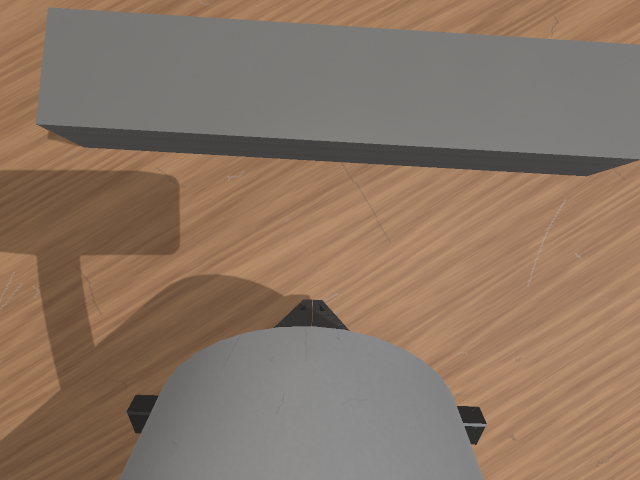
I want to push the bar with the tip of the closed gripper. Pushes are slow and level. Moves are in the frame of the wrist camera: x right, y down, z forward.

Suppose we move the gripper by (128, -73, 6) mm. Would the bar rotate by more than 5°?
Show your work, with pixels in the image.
The push goes from (312, 311) to (611, 136).
In the image, it goes mostly right.
The center of mass is at (342, 99). Projected to the push's height, it's at (341, 107).
The push's line passes below the center of mass.
Pushing right, below the center of mass, turns it counterclockwise.
Answer: Yes.
